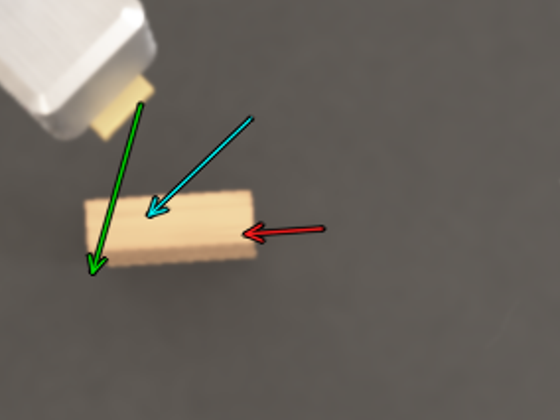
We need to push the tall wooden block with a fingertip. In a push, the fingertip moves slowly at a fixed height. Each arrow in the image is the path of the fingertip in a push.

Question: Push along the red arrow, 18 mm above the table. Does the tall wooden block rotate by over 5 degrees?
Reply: No

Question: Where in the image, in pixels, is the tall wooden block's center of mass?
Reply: (175, 230)
